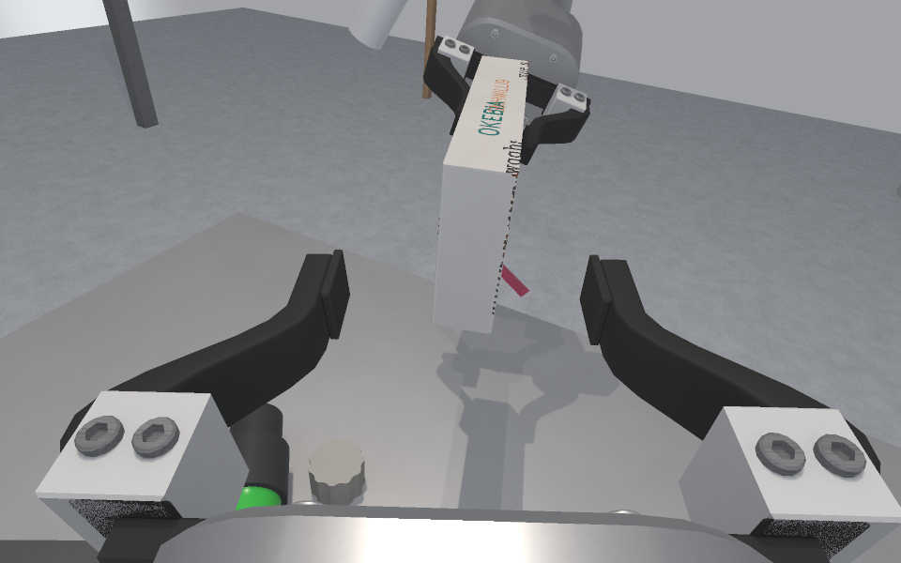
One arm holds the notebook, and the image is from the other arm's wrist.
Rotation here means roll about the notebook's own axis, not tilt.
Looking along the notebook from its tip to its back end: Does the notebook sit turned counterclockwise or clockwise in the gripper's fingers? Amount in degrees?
counterclockwise, 15 deg
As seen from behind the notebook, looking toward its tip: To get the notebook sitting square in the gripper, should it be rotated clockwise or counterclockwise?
counterclockwise
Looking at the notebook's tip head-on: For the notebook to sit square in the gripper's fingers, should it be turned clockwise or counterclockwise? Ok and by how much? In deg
clockwise, 15 deg
